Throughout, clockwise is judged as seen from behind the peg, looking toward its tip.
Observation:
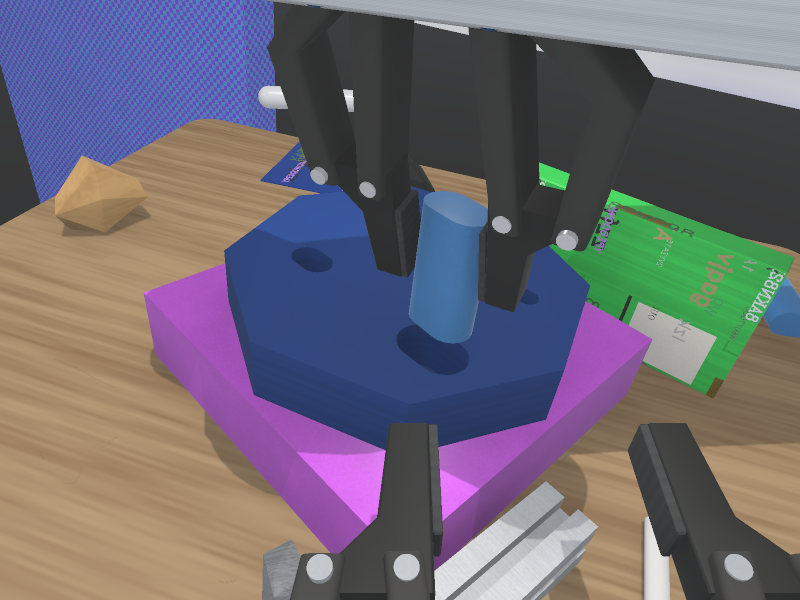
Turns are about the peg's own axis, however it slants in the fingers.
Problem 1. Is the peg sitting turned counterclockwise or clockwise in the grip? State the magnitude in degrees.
clockwise, 23°

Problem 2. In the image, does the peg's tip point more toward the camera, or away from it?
away
